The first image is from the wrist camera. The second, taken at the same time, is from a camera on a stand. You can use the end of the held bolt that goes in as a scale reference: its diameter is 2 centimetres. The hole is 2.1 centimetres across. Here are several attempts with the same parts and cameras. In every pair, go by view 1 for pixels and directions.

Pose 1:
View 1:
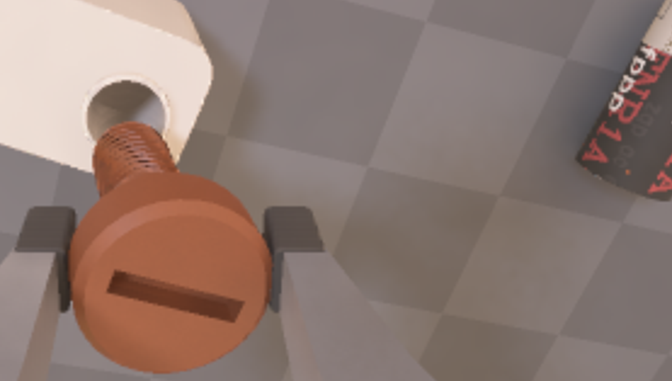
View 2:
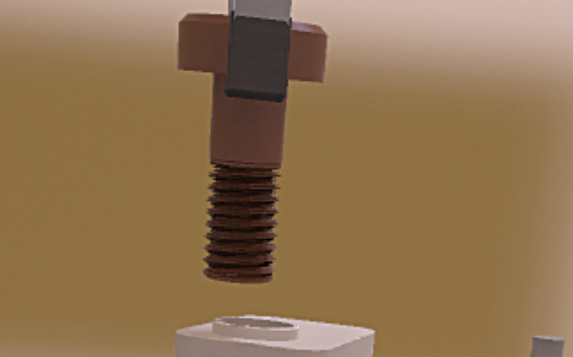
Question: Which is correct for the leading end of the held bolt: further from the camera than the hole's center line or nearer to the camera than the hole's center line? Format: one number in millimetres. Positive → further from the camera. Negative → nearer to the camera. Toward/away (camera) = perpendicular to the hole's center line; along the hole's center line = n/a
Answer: +5.7
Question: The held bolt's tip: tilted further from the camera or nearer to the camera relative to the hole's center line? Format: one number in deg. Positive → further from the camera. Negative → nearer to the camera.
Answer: -1
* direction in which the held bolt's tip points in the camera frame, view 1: [-0.17, -0.47, 0.87]

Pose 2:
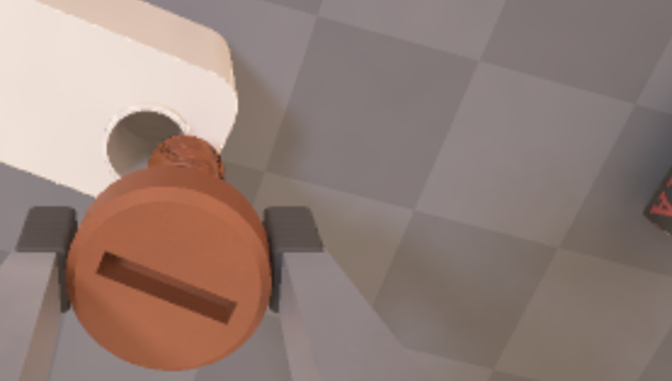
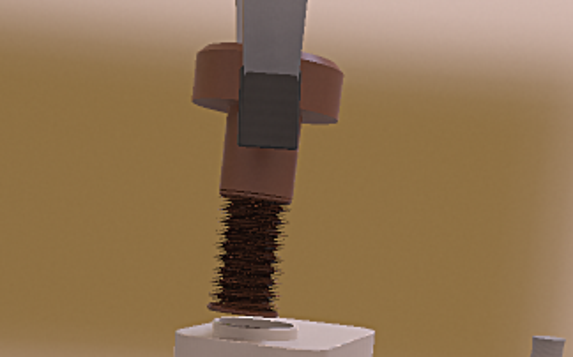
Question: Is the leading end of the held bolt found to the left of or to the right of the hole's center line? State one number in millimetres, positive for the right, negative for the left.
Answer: +10.3
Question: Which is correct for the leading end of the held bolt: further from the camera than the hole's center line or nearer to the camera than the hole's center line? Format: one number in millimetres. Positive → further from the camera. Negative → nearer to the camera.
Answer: +3.4
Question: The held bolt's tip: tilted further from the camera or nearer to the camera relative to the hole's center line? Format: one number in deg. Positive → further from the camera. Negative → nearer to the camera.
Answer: +2
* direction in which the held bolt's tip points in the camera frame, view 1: [0.07, -0.39, 0.92]

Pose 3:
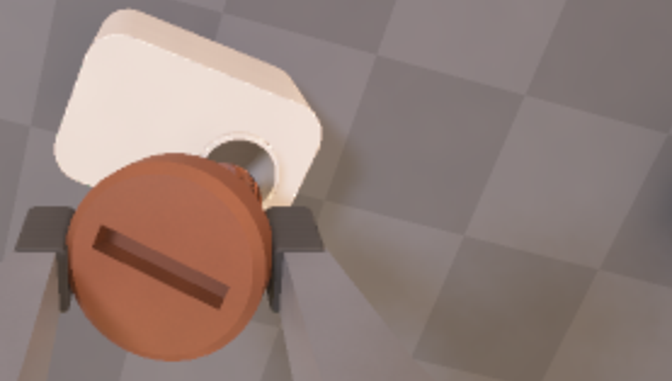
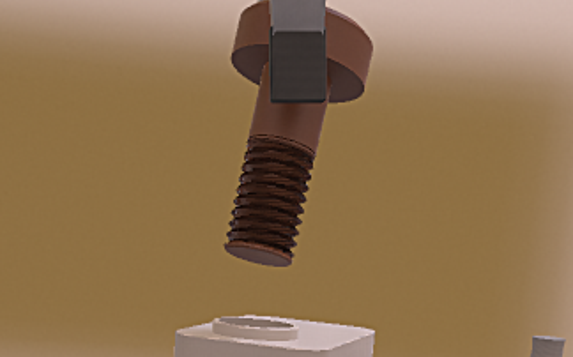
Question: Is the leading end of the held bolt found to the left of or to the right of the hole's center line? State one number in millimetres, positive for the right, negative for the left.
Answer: -4.8
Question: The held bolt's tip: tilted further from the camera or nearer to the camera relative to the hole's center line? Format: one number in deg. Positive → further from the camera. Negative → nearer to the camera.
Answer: +12
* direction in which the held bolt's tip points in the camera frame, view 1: [0.24, -0.22, 0.95]

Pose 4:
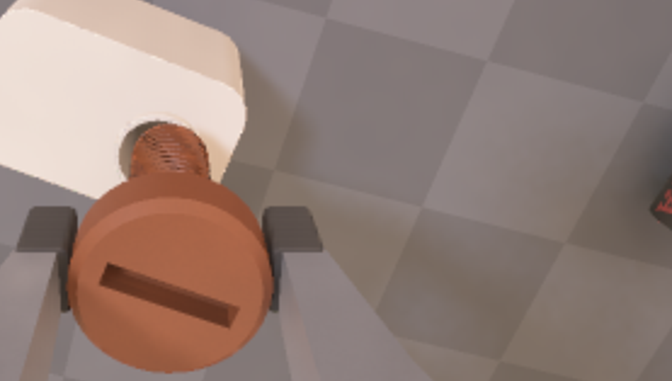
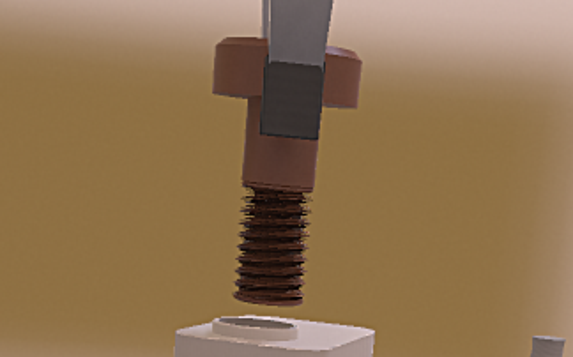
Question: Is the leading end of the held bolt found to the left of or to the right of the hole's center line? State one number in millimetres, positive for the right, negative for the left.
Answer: +3.1
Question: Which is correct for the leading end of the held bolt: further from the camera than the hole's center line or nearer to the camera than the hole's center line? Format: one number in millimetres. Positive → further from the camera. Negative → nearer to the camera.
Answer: -3.1
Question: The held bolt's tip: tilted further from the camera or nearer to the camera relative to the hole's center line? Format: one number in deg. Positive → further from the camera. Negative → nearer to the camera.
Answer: +1
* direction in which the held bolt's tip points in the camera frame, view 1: [0.00, -0.46, 0.89]
